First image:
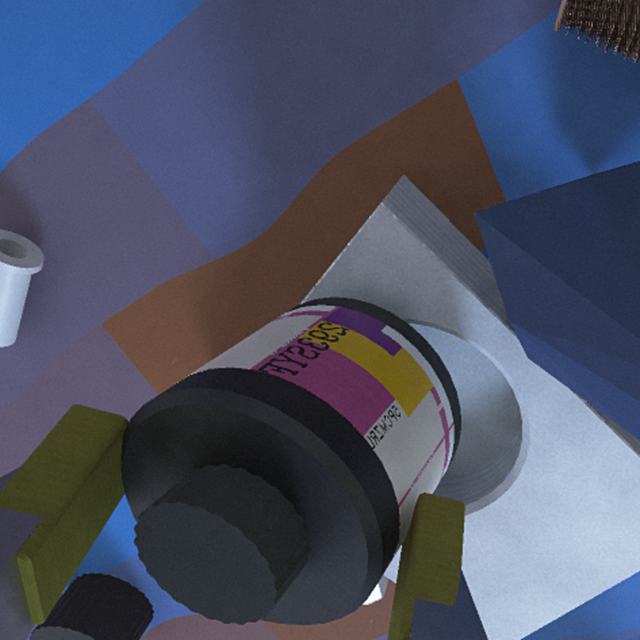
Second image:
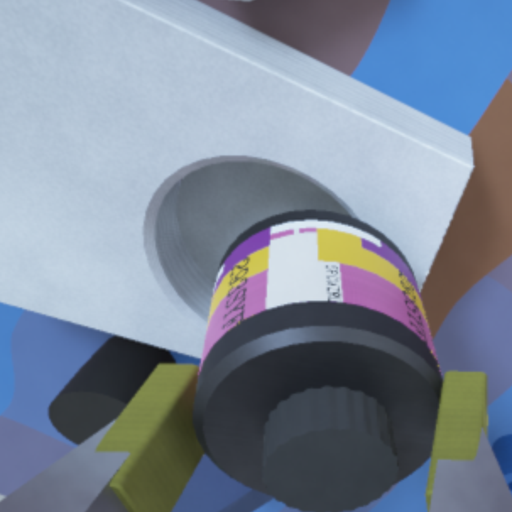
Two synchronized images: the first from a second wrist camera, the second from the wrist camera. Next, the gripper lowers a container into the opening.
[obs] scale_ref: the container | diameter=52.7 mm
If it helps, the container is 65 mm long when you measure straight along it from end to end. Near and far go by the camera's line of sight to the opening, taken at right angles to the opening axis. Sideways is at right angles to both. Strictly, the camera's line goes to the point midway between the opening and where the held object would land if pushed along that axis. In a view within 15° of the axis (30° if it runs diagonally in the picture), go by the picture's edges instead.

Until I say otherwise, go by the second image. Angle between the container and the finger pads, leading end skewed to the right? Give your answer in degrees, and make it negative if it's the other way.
-16
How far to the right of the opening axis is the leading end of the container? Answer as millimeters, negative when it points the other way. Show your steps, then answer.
Leading end at (323, 298), opening at (269, 271)
Gap along the axis ≈ 4.3 mm
Pushed straight in, it lands at (325, 290)
Its miss has a component of 59.1 px to the right
Scale that way ≈ 3.93 px/mm
Offset = 59.1 / 3.93 = 15.0 mm
=> 15.0
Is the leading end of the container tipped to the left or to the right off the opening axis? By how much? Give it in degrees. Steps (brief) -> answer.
Leading end at (323, 298)
50 mm back along its center line: (330, 423)
If it were straight, that would be at (287, 422)
The difference has a component of 39.4 px to the right
At about 4.84 px/mm, that's 39.4 / 4.84 = 8.1 mm
Its rear end leans asin(8.1 / 50) = 9° that way, so its leading end points to the left
=> left, 9 degrees
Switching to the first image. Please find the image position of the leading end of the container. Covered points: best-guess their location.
(361, 403)
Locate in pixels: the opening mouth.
(412, 431)
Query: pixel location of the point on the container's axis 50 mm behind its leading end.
(252, 517)
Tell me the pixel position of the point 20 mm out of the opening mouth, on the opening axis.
(396, 477)
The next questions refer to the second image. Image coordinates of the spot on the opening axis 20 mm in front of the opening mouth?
(251, 312)
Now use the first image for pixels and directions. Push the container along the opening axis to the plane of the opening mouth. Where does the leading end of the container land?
(365, 394)
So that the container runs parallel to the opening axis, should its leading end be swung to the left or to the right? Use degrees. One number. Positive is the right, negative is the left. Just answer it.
-10
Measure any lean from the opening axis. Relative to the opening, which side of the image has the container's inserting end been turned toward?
Right
